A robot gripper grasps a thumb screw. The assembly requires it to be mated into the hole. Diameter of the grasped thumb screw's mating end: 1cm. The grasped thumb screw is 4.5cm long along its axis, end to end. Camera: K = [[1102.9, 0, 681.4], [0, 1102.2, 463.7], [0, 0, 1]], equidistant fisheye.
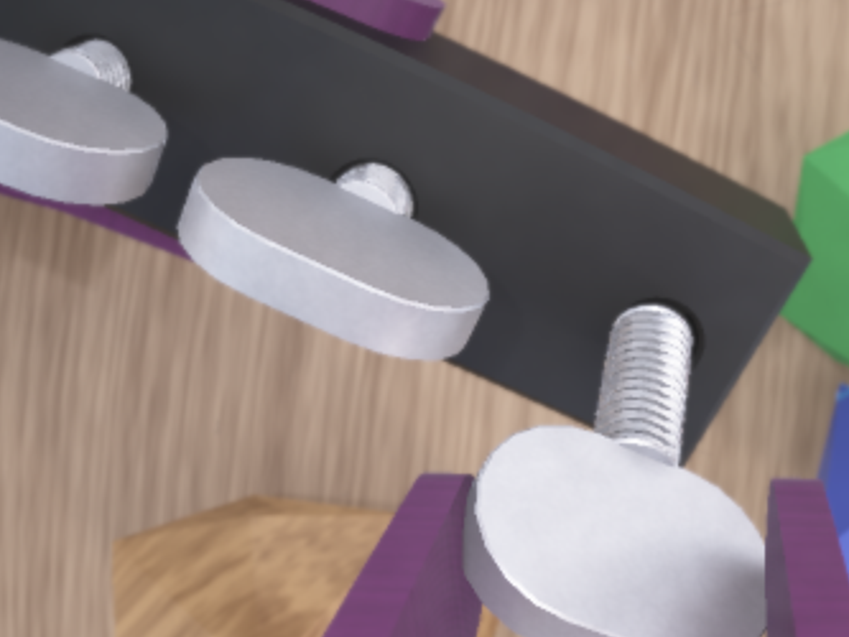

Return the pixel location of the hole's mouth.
(657, 342)
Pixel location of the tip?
(651, 333)
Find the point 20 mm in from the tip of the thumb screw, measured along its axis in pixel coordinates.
(634, 457)
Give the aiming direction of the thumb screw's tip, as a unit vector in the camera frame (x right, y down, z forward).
[0.07, -0.75, 0.66]
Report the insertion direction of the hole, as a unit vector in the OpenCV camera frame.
[-0.06, -0.48, 0.87]
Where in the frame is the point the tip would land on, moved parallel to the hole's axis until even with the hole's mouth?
(651, 328)
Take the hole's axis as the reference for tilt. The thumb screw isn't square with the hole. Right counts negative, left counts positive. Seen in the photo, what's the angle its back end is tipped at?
9°
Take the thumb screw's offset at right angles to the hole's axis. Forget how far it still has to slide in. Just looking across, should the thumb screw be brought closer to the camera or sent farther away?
farther away
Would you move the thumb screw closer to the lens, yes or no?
No
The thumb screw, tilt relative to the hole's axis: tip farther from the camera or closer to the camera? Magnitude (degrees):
19° closer
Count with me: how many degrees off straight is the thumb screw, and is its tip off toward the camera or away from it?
19 degrees, toward the camera.
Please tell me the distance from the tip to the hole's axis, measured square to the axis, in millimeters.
2.0
